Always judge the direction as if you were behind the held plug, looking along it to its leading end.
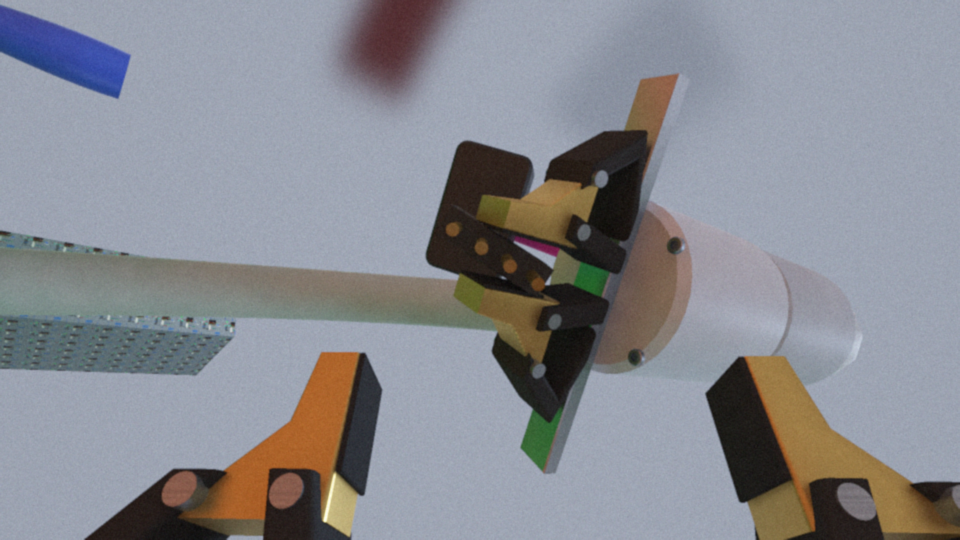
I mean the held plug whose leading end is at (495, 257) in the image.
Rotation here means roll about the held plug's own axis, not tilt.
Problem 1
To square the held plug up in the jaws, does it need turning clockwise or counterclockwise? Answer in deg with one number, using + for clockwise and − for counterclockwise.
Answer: 16.1
